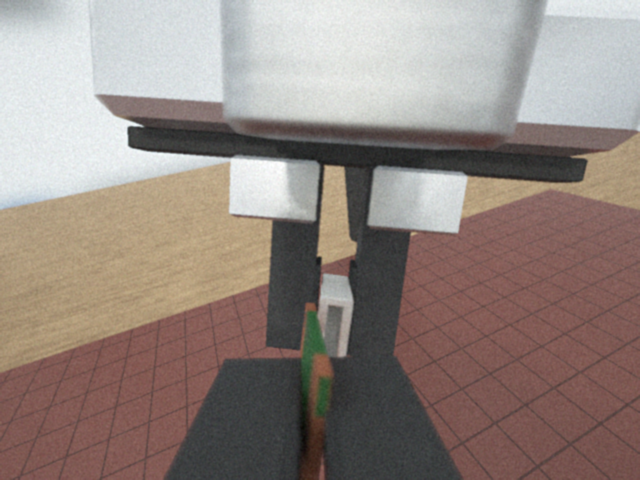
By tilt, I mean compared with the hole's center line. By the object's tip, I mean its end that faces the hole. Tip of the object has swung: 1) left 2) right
1
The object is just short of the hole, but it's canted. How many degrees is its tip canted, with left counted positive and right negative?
+8°
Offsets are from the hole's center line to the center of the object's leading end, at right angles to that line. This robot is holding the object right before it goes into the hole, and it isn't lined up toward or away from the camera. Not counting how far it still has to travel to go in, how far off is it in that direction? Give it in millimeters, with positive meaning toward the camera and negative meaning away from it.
+1.3 mm
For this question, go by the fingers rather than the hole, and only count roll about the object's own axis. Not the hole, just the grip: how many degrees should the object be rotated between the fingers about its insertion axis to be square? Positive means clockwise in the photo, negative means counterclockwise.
-7°
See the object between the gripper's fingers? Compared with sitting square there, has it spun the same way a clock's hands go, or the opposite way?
It has spun the same way as a clock's hands, by 7°.
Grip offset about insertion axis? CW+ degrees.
+7°
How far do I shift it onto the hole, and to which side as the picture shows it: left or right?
6.3 mm to the right
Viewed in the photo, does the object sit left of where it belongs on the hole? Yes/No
Yes
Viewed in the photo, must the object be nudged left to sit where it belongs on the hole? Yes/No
No
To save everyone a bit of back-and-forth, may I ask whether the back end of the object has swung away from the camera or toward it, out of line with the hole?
Toward
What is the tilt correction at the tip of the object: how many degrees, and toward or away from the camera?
2° toward the camera
